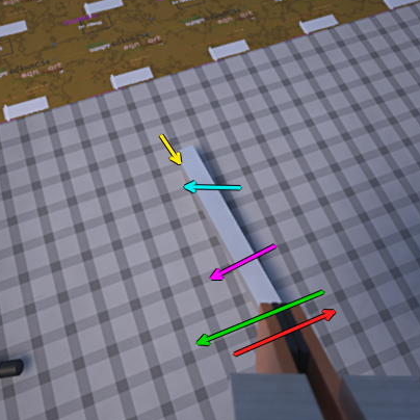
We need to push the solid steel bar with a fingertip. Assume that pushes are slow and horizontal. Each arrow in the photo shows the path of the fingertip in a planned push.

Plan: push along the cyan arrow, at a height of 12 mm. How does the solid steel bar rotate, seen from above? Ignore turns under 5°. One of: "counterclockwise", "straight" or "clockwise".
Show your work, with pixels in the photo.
The push goes from [239, 187] to [186, 186].
In the photo, it goes mostly left.
The center of mass is at [232, 240].
The push's line passes above the center of mass.
Pushing left, above the center of mass, turns it counterclockwise.
Answer: counterclockwise
